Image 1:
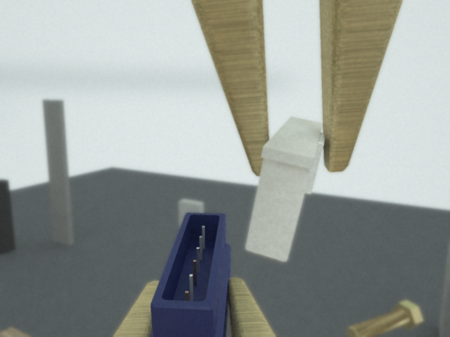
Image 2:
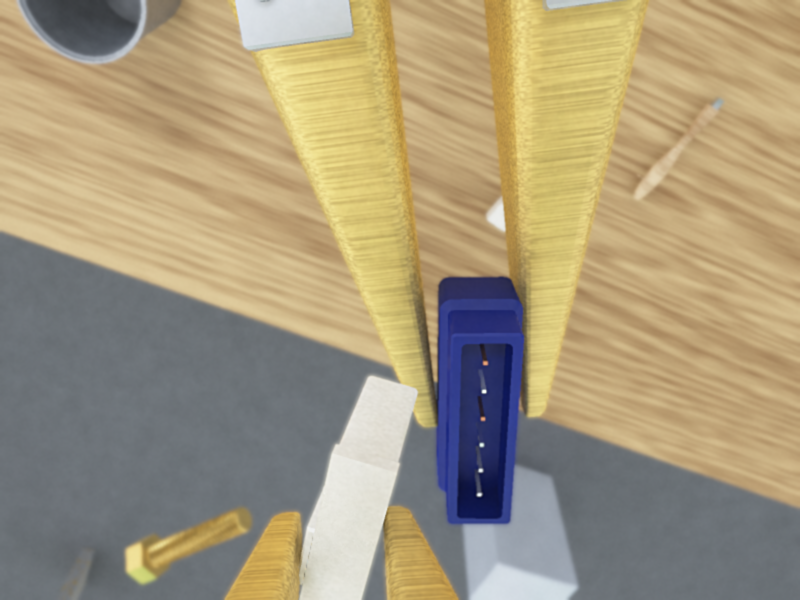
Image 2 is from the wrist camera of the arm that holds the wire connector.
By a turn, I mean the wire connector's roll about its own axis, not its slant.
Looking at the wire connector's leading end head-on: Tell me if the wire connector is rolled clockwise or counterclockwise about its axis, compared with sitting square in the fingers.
Counterclockwise
